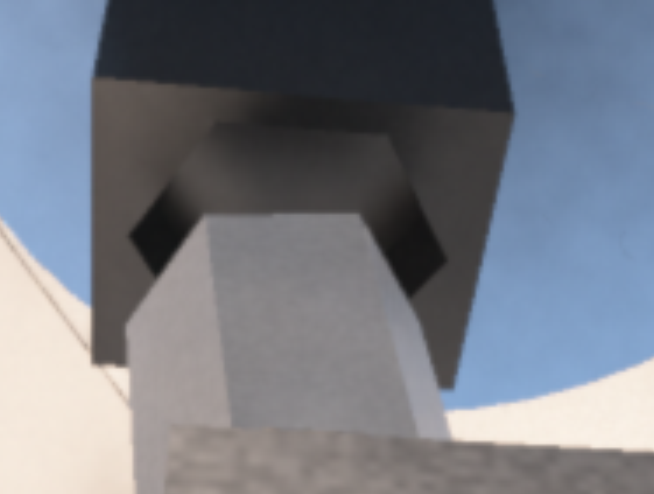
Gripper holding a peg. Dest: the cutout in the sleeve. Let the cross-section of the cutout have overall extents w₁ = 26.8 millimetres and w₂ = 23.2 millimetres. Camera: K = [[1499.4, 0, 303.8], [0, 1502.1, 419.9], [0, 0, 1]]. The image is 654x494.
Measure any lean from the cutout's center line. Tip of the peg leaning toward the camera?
No

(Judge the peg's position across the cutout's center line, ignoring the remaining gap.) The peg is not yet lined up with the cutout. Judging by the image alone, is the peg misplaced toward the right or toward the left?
Toward the left

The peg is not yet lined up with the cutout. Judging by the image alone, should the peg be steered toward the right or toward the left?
Toward the right

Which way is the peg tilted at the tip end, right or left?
Left
